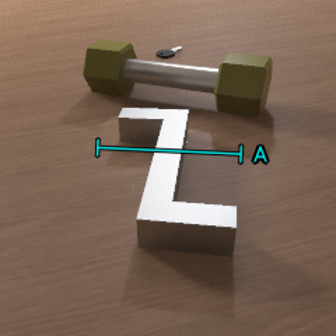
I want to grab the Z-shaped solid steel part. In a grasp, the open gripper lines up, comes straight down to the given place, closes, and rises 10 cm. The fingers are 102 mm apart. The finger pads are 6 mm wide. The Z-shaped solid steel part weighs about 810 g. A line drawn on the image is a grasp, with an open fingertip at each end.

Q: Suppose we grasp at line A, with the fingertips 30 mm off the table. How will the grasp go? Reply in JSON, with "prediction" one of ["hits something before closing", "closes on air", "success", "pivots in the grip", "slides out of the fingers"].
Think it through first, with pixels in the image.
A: Open fingertips: [97, 147] and [240, 154]
Way in: clear.
Between the pads: nothing. They close 6 mm short of it.
Answer: {"prediction": "closes on air"}
